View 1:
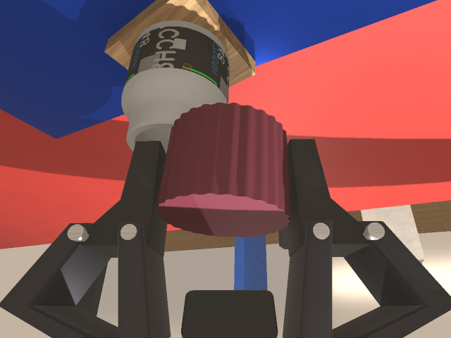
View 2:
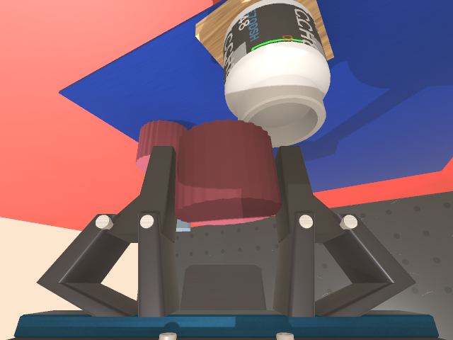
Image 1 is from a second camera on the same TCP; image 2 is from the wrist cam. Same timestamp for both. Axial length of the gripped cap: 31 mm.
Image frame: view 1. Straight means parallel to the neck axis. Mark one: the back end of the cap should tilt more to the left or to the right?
right
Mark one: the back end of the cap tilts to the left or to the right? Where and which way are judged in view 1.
left
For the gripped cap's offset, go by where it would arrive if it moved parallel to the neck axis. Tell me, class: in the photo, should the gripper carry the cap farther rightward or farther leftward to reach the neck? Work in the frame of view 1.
It should carry it farther leftward.
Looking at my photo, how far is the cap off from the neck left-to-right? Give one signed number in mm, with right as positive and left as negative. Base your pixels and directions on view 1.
+22.8 mm
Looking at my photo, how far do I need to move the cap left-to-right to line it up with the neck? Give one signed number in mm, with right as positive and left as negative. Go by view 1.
-22.8 mm
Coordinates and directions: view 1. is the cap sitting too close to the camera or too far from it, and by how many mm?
too close to the camera, 14.9 mm
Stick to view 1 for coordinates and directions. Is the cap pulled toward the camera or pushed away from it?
pulled
